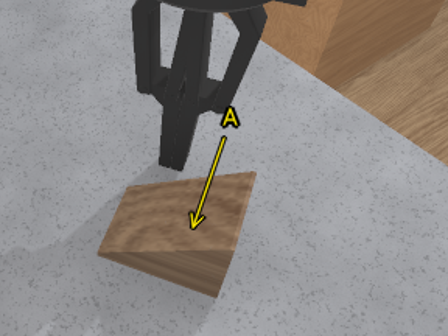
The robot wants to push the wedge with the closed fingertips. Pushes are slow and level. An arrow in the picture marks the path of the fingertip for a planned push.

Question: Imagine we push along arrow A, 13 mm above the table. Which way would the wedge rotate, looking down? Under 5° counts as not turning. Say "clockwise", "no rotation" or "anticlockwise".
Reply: no rotation
